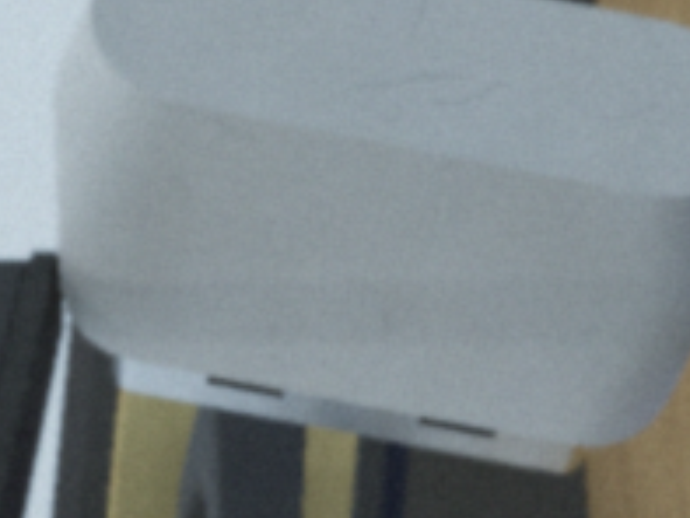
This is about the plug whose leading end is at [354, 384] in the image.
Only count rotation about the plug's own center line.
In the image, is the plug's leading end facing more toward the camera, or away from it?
away
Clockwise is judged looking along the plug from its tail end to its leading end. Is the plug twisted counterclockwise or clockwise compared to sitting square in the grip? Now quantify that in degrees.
10 deg clockwise
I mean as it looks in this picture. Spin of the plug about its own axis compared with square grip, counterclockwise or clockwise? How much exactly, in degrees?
10 deg clockwise
